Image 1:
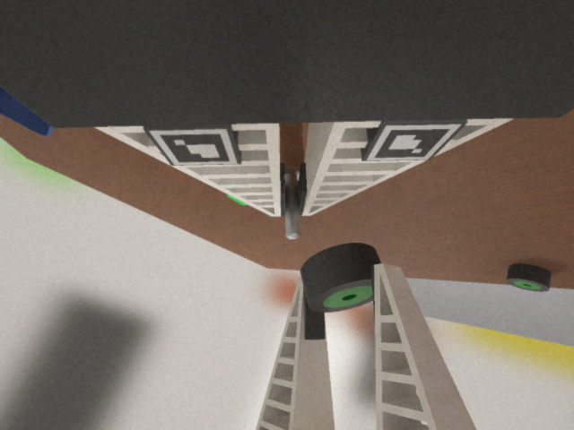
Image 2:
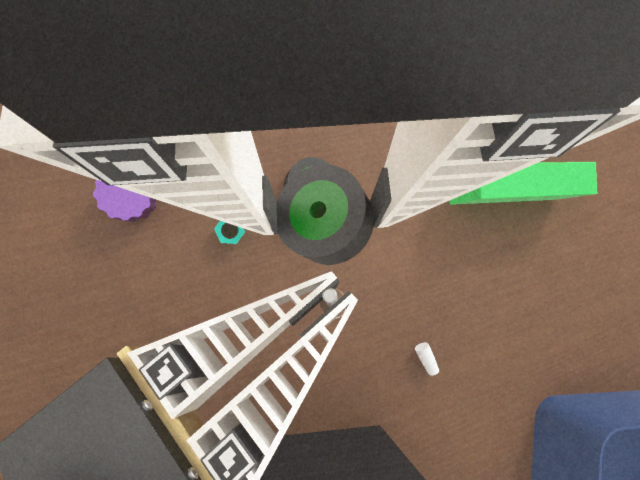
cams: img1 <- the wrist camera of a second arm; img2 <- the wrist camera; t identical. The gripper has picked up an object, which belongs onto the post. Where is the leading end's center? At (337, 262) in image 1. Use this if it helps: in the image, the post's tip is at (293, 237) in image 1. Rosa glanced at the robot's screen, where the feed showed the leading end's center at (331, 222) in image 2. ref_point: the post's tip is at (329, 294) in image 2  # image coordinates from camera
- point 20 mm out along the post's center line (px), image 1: (294, 281)
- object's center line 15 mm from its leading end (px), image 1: (346, 289)
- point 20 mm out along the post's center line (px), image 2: (327, 289)
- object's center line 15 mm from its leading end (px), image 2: (321, 212)
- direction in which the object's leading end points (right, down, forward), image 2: [0.34, 0.22, 0.91]
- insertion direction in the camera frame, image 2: [0.08, 0.24, 0.97]
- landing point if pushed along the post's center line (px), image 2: (332, 226)
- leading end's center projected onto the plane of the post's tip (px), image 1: (336, 250)
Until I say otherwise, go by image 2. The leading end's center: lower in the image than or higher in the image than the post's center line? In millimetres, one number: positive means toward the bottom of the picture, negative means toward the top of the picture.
-32.8
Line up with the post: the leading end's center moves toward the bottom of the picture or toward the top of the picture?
down
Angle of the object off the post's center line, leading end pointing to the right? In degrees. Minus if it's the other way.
15
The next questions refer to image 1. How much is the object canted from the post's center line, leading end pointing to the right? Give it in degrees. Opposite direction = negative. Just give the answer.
-11
